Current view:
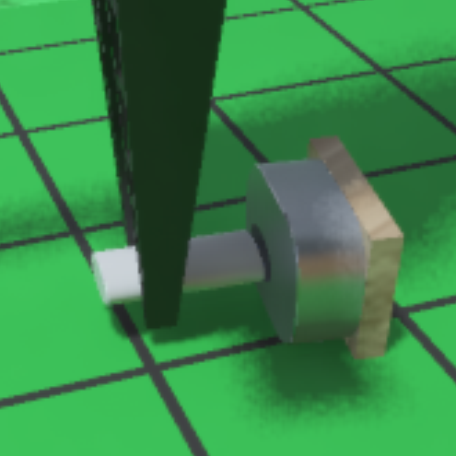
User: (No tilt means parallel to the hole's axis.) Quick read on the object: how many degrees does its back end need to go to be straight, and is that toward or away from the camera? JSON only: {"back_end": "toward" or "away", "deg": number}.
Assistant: {"back_end": "away", "deg": 3.5}
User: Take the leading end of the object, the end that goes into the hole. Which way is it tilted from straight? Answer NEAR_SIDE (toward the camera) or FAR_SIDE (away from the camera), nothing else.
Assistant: FAR_SIDE
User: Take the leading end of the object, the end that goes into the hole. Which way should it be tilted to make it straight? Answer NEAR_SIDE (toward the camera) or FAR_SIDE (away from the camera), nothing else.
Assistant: NEAR_SIDE
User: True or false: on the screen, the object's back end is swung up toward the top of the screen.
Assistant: False
